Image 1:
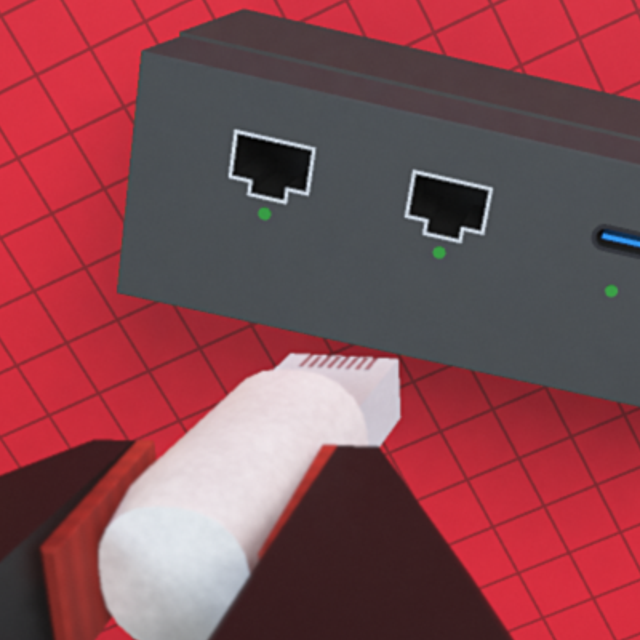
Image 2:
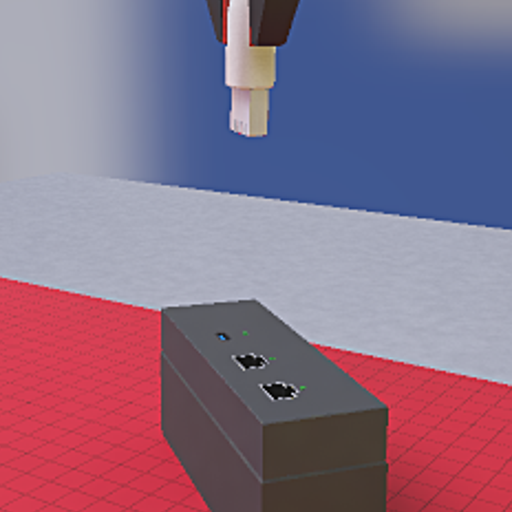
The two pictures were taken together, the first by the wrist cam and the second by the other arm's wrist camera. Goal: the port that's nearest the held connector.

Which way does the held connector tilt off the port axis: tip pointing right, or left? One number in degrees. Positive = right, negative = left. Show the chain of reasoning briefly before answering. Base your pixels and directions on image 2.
Tip at (248, 132)
20 mm back along its center line: (250, 70)
If it were straight, that would be at (248, 69)
The difference has a component of 1.6 px right
At about 3.16 px/mm, that's 1.6 / 3.16 = 0.5 mm
Its back end leans asin(0.5 / 20) = 1° that way, so its tip points left
Answer: -1
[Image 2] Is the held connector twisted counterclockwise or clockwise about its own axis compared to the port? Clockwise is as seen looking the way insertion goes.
Counterclockwise
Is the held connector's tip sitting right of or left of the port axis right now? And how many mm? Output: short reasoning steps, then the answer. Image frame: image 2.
Tip at (248, 132), port at (248, 361)
Gap along the axis ≈ 77.9 mm
Pushed straight in, it lands at (247, 360)
Its miss has a component of 1.0 px left
Scale that way ≈ 2.91 px/mm
Offset = 1.0 / 2.91 = 0.3 mm
Answer: 0.3 mm left
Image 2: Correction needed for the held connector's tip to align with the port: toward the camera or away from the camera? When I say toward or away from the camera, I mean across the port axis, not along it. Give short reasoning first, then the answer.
Image 2: tip at (248, 132), port at (248, 361)
Image 1: tip at (346, 384), port at (448, 202)
Let g be the gap along the axis, d the offset away from image 2's camera, and s the offset to the right in image 2
s ≈ -0.3 mm
In image 2 it looks 73.7 mm out along the axis: 0.94 g + 0.34 d = 73.7
In image 1 it looks 1.3 mm across the axis (right is positive): 1.0 d + 0.04 s = 1.3
Solving: g = 77.9 mm, d = 1.3 mm
Answer: Toward
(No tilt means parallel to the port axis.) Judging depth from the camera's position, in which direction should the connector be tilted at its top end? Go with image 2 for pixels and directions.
Away from the camera's position
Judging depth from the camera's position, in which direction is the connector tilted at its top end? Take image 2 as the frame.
Toward the camera's position
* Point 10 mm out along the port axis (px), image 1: (438, 218)
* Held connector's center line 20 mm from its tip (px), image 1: (280, 460)
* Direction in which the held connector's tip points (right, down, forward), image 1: [0.10, -0.31, 0.95]
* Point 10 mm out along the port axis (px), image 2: (248, 334)
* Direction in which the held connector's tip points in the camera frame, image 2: [-0.04, 0.94, 0.34]
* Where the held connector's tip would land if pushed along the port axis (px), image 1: (456, 205)
